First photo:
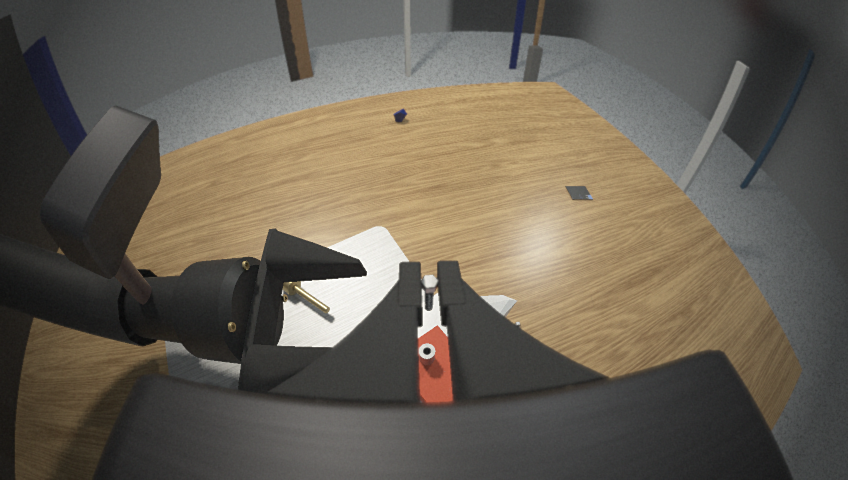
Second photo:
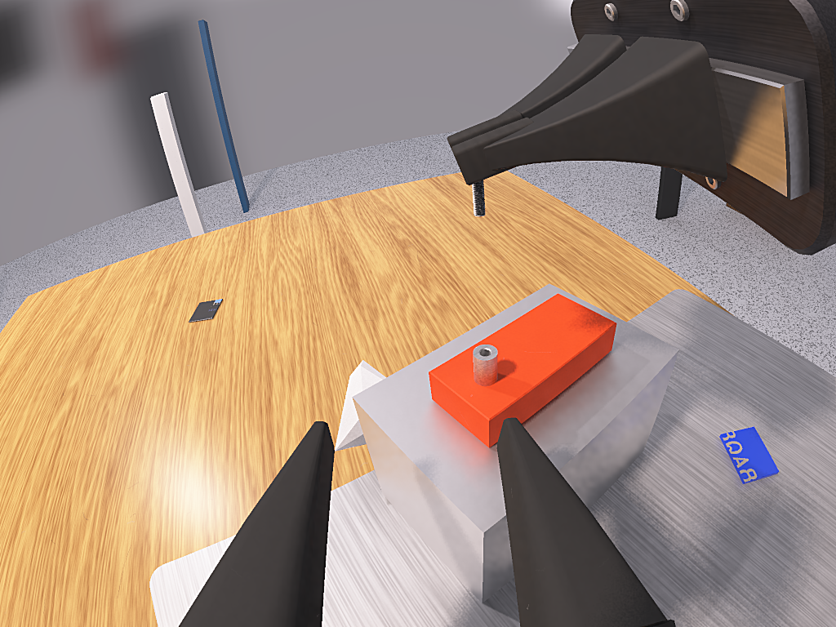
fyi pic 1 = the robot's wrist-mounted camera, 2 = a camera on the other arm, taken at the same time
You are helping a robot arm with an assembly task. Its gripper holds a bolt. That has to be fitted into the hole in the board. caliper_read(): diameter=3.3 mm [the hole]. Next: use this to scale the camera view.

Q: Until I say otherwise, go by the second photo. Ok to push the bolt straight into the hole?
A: Yes. It's lined up and straight, so slide it straight in.
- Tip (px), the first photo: (428, 307)
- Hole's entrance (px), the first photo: (427, 351)
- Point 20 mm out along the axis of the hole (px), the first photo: (427, 335)
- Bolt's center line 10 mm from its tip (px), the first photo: (429, 292)
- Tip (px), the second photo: (479, 214)
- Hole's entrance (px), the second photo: (485, 352)
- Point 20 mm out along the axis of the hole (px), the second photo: (483, 297)
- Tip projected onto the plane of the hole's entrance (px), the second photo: (484, 352)
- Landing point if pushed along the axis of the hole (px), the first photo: (427, 350)
